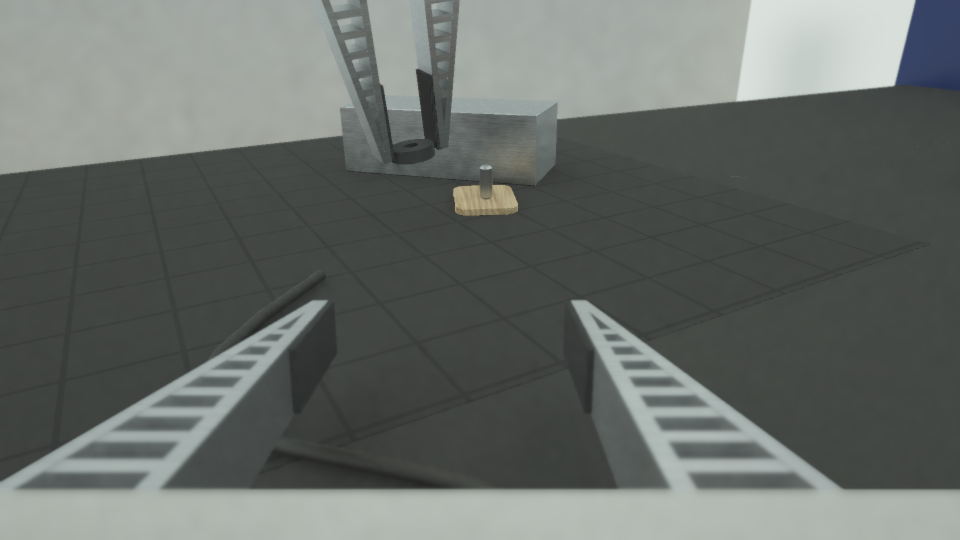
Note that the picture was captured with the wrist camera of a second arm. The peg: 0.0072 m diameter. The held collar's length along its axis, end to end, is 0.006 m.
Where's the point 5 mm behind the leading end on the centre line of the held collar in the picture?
(411, 148)
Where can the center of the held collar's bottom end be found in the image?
(413, 157)
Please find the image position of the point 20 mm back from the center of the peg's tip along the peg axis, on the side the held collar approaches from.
(485, 129)
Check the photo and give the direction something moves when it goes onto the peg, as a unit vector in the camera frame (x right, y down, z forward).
[0.01, 0.92, 0.40]
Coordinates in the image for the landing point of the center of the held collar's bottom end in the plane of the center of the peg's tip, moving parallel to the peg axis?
(414, 176)
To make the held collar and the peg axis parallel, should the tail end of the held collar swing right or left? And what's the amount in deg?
right, 6.6°
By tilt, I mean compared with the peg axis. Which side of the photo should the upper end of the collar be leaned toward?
The right.
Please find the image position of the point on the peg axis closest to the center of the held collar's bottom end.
(485, 147)
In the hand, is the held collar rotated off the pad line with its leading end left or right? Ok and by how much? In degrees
0.0°
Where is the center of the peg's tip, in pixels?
(485, 165)
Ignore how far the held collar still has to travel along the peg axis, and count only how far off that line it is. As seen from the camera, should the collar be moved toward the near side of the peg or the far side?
far
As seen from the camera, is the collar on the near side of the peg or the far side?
near
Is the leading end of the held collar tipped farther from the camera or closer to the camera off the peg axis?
farther
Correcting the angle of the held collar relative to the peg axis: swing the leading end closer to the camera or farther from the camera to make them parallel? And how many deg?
closer, 3.0°
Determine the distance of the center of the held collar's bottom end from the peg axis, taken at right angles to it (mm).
43.8 mm
